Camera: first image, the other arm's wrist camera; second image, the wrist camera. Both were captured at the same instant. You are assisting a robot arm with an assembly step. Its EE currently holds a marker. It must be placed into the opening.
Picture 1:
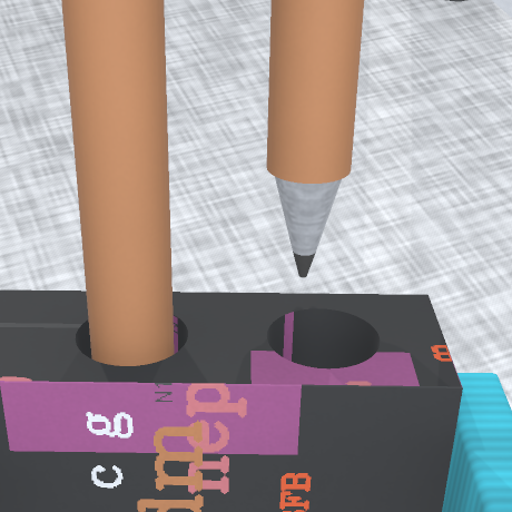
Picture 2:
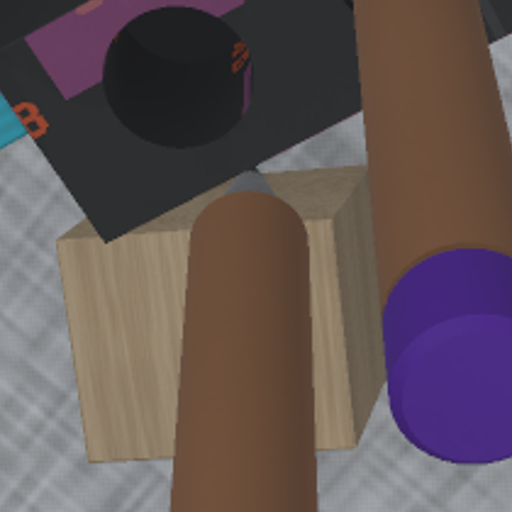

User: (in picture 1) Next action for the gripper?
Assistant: Move the marker 4.1 mm right and 12.6 mm towards the camera. Then slide it straight in.
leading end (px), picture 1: (302, 275)
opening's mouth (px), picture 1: (323, 337)
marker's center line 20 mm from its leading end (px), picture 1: (308, 168)
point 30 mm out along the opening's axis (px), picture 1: (335, 165)
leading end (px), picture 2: (250, 168)
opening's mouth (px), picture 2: (178, 78)
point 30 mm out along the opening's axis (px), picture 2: (167, 187)
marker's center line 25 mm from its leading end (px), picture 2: (248, 265)
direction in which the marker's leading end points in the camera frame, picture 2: [-0.01, -0.56, 0.83]
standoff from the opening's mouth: 4.5 mm
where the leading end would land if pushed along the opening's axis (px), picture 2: (250, 152)
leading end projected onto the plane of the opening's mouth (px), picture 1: (301, 298)
